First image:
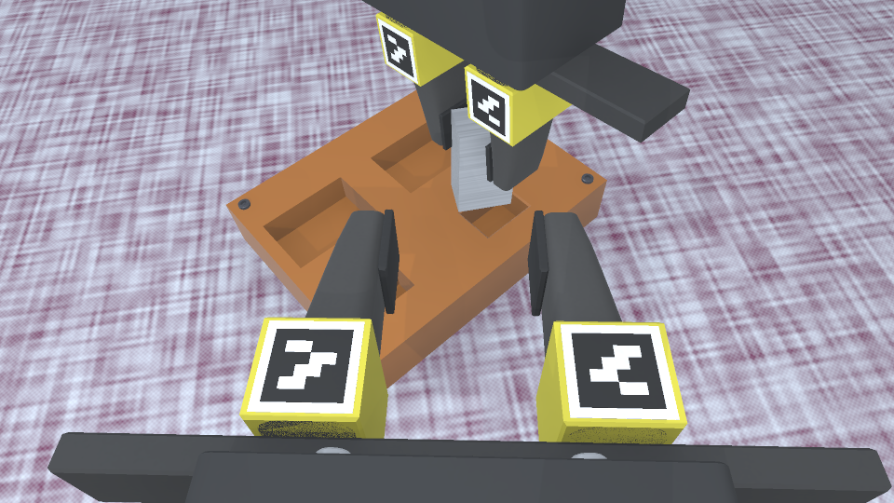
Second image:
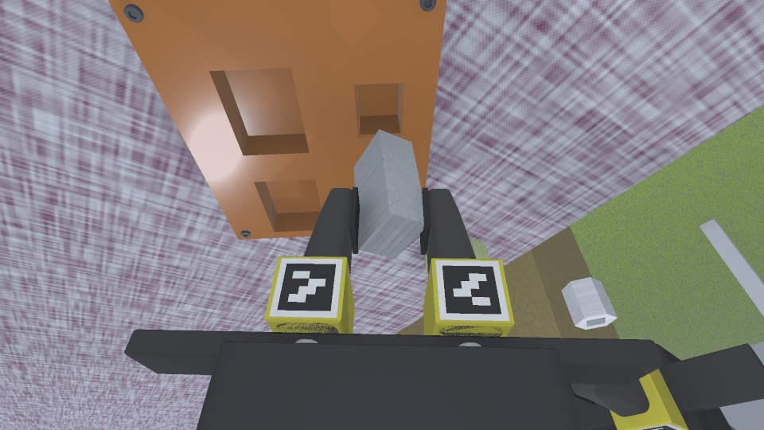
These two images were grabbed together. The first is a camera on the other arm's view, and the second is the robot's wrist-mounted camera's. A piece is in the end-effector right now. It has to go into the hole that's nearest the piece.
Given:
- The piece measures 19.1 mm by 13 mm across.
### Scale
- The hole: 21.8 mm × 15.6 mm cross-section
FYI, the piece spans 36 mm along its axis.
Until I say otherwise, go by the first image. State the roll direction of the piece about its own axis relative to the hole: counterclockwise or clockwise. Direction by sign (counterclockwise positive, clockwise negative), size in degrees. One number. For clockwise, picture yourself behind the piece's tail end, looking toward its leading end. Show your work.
Across its leading end, its midline runs from (454, 198) to (506, 189)
Matched to the hole, that would run from (461, 207) to (499, 180)
So it's rolled about 30° clockwise
Answer: -30

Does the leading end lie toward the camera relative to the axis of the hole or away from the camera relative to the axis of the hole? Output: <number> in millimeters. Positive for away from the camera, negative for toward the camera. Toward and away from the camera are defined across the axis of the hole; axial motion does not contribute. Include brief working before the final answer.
The first image: leading end at (480, 193), hole at (494, 209)
The second image: leading end at (381, 155), hole at (379, 111)
Let g be the gap along the axis, d the offset away from the first image's camera, and s the offset to the right in the first image
s ≈ -5.3 mm
In the first image it looks 5.3 mm out along the axis: 0.63 g + 0.78 d + 0.01 s = 5.3
In the second image it looks 15.0 mm out along the axis: 0.59 g - 0.59 d - 0.55 s = 15.0
Solving: g = 15.1 mm, d = -5.4 mm
Answer: -5.4

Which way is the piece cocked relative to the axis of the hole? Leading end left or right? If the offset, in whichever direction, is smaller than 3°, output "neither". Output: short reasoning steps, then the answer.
Leading end at (480, 193)
30 mm back along its center line: (484, 134)
If it were straight, that would be at (481, 132)
The difference has a component of 3.3 px right
At about 3.13 px/mm, that's 3.3 / 3.13 = 1.1 mm
Its tail end leans asin(1.1 / 30) = 2° that way, so its leading end points left
Answer: neither

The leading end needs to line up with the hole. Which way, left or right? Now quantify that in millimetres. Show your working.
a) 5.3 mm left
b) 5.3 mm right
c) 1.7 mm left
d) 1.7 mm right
Leading end at (480, 193), hole at (494, 209)
Gap along the axis ≈ 15.1 mm
Pushed straight in, it lands at (480, 219)
Its miss has a component of 13.8 px left
Scale that way ≈ 2.6 px/mm
Offset = 13.8 / 2.6 = 5.3 mm
Answer: b

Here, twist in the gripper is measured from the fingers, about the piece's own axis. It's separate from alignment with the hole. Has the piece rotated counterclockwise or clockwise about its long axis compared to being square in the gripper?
clockwise
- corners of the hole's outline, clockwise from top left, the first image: (460, 212), (500, 183), (528, 205), (488, 236)
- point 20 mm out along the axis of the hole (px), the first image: (495, 173)
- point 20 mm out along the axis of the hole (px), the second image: (382, 148)
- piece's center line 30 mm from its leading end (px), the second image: (390, 221)
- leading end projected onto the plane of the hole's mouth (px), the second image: (380, 128)

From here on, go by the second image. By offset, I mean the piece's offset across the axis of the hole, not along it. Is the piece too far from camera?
Yes
